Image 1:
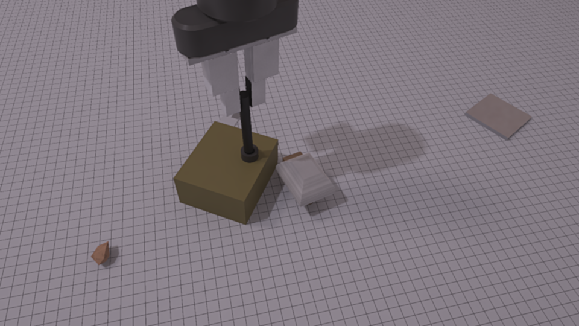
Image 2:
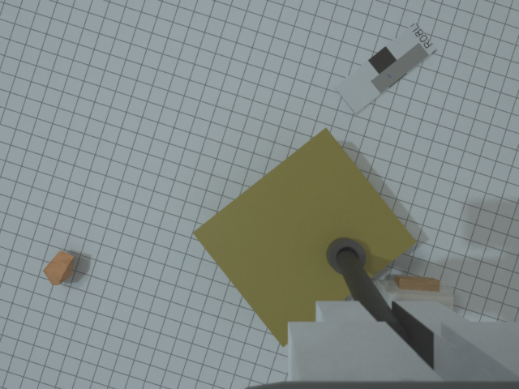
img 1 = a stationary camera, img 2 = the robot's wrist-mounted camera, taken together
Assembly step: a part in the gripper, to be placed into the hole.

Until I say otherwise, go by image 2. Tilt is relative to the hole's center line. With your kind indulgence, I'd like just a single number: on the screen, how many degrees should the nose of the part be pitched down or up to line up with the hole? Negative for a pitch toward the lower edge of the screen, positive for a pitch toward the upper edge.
-6°

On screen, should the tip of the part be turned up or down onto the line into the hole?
down

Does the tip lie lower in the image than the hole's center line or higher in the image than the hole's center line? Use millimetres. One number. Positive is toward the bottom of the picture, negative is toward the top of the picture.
0.7

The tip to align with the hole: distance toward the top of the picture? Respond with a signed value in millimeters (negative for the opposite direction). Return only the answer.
0.7

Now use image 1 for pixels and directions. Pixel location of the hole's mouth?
[249, 150]

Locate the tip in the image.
[248, 149]

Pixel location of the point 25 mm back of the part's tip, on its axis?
[247, 133]

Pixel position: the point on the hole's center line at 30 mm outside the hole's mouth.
[248, 129]

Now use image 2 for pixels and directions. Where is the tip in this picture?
[346, 260]

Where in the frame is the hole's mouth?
[347, 257]

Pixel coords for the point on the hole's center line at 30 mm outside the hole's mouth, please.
[364, 269]

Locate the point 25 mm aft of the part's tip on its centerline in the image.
[355, 276]

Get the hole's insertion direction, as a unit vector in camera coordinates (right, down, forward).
[0.00, 0.00, 1.00]

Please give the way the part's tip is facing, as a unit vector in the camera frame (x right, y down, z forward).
[0.07, -0.10, 0.99]

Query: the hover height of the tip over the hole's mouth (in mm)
2.9

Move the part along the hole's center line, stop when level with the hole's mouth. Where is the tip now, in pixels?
[344, 259]

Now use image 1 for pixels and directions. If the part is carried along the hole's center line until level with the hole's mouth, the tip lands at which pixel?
[248, 151]
